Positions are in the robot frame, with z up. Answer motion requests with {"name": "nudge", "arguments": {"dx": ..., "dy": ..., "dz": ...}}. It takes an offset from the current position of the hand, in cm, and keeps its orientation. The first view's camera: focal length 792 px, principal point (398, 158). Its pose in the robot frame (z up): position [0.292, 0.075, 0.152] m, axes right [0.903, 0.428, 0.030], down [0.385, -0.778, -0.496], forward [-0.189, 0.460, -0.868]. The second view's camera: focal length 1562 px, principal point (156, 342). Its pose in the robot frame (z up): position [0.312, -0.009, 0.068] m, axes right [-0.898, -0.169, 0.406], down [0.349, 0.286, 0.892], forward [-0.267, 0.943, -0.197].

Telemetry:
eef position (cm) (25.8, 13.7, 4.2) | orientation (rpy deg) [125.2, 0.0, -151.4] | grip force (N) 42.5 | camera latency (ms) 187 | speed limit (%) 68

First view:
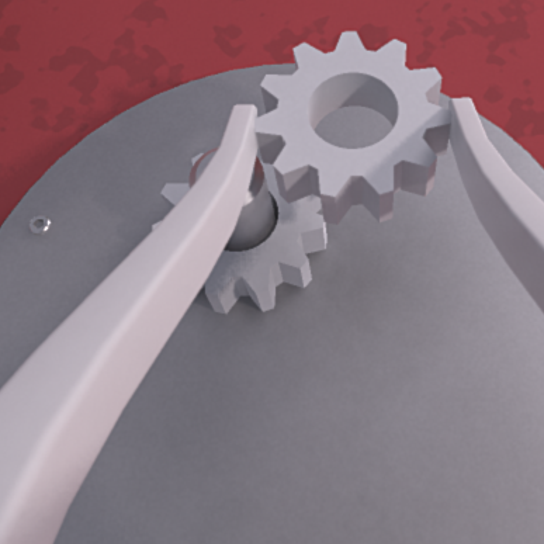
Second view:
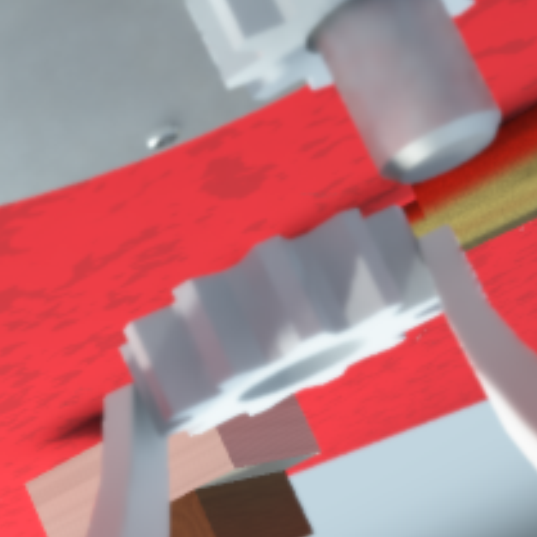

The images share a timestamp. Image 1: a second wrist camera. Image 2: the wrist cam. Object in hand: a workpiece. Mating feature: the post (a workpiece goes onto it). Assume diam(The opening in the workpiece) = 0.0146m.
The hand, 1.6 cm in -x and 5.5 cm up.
{"name": "nudge", "arguments": {"dx": -1.6, "dy": 0.0, "dz": 5.5}}
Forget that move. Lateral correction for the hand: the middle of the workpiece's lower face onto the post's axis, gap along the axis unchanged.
{"name": "nudge", "arguments": {"dx": -1.7, "dy": -1.4, "dz": 0.0}}
